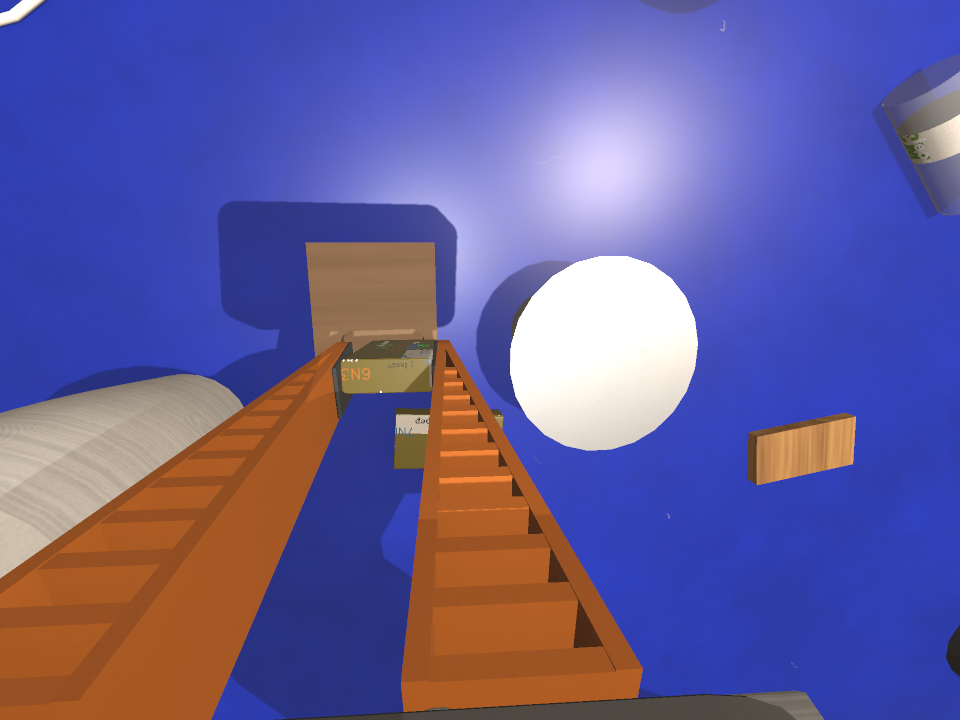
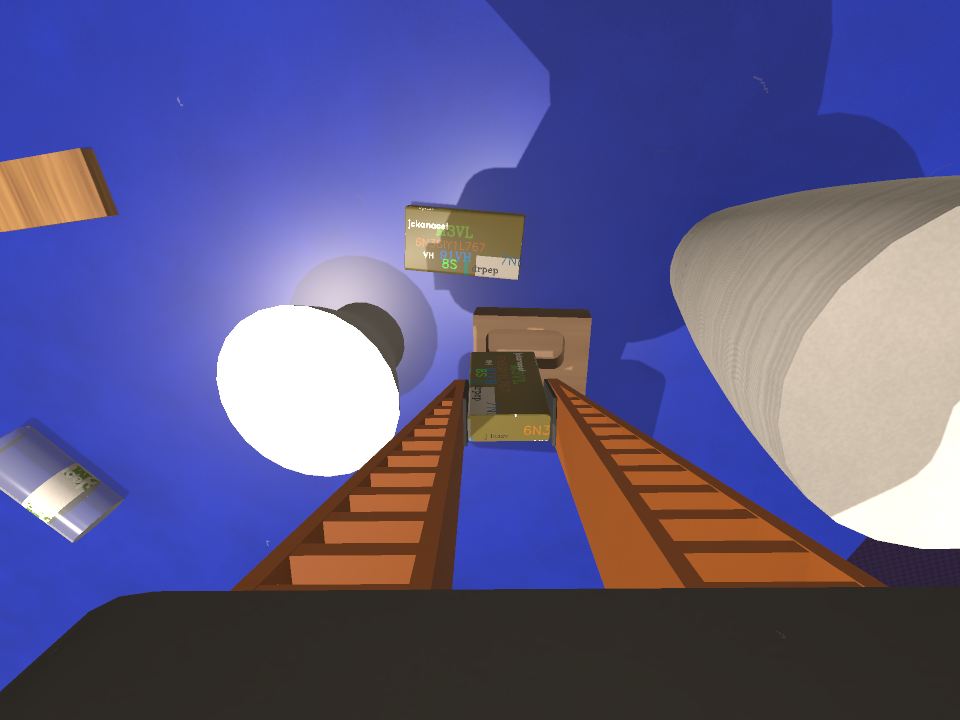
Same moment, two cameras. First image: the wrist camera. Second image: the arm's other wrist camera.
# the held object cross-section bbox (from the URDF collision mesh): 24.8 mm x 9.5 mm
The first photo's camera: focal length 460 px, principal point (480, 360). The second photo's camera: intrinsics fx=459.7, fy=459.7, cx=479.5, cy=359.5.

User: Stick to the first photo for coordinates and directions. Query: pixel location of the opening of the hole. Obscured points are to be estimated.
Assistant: (383, 351)
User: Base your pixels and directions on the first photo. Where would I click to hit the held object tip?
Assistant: (404, 352)
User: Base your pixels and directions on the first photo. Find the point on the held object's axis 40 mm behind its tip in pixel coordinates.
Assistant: (389, 372)
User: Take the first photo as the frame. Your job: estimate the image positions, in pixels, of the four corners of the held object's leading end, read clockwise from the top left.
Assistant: (370, 340), (438, 339), (438, 364), (371, 365)
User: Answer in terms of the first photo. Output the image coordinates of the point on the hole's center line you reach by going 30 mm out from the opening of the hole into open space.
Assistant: (380, 368)
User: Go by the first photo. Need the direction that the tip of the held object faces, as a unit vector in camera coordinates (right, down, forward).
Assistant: [-0.05, -0.16, 0.99]
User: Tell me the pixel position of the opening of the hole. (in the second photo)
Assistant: (524, 349)
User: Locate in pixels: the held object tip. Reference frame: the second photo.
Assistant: (502, 362)
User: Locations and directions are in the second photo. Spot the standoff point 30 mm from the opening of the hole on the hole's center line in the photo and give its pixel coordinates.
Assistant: (522, 378)
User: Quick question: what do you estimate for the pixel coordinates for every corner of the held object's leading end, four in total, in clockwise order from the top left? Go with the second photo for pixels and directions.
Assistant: (470, 351), (534, 351), (533, 373), (470, 373)
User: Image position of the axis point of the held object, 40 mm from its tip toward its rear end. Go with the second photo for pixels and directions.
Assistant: (508, 417)
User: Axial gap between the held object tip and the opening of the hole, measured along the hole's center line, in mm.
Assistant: 11.8 mm
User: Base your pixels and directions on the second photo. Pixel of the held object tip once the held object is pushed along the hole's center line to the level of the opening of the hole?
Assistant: (504, 351)
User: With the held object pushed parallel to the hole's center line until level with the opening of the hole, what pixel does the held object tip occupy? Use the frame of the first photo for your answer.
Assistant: (404, 346)
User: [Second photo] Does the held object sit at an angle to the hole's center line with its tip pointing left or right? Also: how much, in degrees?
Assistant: Left, 7°
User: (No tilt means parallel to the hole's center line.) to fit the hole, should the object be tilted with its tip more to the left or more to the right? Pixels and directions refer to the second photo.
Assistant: right
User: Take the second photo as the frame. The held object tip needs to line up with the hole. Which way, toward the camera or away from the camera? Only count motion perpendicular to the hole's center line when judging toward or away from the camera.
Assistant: Toward
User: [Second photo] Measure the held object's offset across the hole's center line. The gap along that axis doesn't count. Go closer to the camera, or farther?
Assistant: Closer.
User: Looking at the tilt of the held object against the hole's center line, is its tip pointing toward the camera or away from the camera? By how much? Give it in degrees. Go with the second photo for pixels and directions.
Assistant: Toward, 3°
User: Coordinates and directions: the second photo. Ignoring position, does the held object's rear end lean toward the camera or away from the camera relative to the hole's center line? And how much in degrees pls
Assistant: Away, 3°
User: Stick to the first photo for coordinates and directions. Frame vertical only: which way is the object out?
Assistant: Toward the top
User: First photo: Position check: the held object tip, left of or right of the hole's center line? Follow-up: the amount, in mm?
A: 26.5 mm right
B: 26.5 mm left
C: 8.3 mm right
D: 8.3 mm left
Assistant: C
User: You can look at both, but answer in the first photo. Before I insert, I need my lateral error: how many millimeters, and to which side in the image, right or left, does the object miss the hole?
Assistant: 8.3 mm, right
